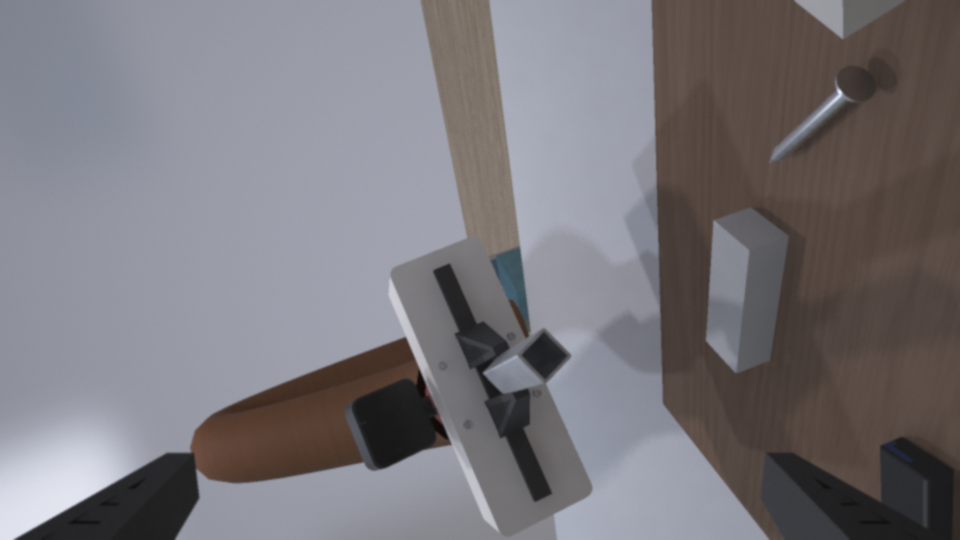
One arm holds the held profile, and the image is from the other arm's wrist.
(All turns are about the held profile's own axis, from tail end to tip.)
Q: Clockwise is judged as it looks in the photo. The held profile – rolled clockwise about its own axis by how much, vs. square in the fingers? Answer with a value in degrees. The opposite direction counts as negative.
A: -21
